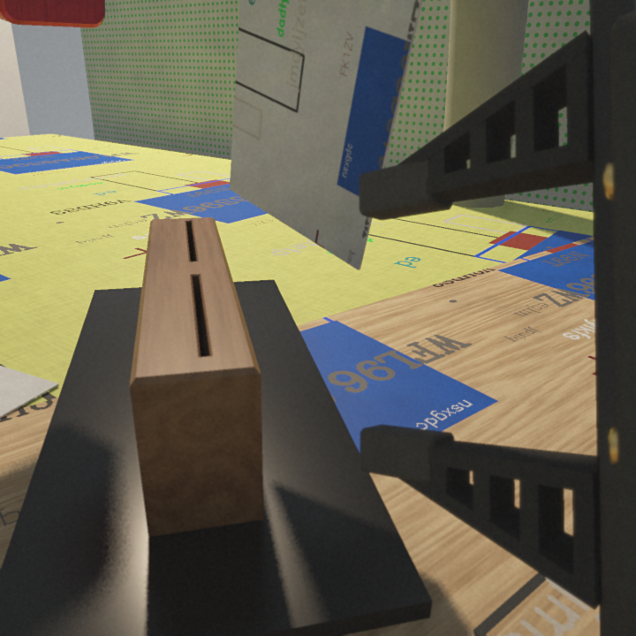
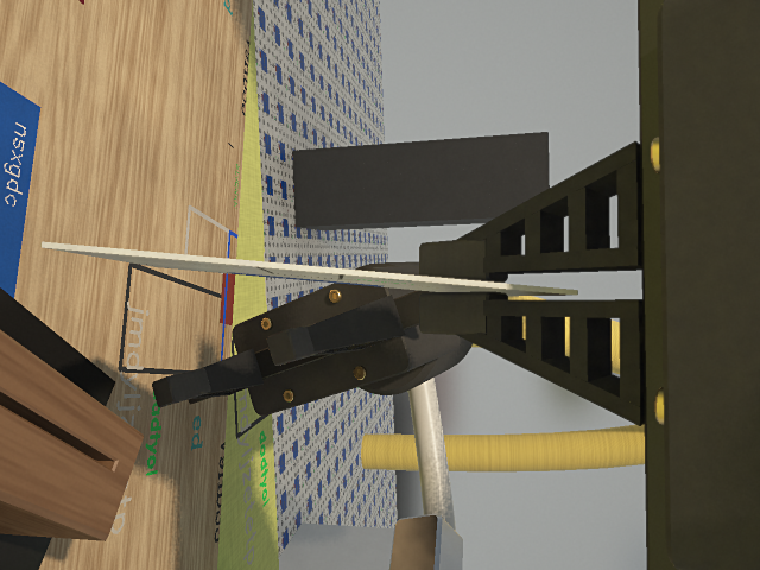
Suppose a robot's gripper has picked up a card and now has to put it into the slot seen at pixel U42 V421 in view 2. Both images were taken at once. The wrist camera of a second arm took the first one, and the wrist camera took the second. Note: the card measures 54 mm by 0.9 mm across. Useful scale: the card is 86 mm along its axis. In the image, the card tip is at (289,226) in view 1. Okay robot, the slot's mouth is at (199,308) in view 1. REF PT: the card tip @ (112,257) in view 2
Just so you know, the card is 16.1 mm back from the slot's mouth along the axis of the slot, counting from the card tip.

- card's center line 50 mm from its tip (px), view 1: (314,43)
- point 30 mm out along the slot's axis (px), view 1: (192,194)
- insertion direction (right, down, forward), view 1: [-0.02, 0.92, 0.40]
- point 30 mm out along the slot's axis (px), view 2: (174,425)
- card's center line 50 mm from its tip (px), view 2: (356,279)
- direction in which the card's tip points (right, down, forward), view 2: [-0.99, -0.09, -0.08]
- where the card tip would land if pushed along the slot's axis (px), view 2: (43,260)
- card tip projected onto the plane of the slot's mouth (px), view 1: (289,279)

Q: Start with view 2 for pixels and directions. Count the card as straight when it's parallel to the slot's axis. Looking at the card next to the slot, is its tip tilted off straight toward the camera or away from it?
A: Its tip is tilted off toward the camera.

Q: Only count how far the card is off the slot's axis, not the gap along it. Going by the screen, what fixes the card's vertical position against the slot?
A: Bring it lower

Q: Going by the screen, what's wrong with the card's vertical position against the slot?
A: It's high

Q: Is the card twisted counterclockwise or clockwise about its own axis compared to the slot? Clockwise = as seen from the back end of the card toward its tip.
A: counterclockwise

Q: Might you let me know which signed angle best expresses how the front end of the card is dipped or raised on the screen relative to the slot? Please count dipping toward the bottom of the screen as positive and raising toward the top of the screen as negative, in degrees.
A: -5°

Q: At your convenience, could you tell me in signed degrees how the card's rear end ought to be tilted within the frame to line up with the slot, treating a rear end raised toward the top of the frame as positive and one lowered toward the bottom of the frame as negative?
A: +5°

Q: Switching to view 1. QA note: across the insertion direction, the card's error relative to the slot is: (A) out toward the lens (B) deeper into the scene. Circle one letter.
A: B

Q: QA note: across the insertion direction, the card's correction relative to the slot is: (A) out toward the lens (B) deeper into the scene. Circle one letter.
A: A
